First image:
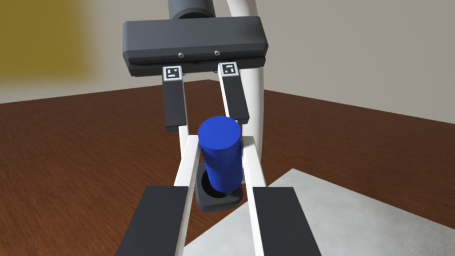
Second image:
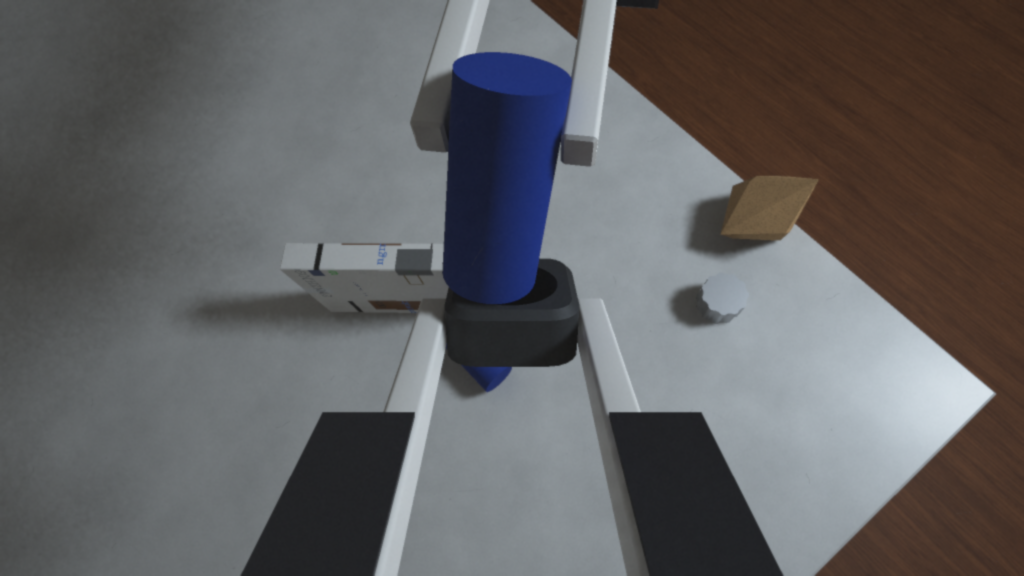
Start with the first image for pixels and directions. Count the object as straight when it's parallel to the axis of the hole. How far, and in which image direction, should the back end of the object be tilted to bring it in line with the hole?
11° to the right
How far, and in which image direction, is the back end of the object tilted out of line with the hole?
11° to the left
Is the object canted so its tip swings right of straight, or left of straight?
Right
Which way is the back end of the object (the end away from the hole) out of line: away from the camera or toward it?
Away from the camera
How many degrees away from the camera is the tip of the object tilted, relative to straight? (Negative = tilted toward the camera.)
-9°
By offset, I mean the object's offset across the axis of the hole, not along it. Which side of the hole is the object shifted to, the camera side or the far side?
The far side, 3.3 mm.
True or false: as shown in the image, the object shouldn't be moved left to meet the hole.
False
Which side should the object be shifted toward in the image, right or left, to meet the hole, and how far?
Left, 4.9 mm
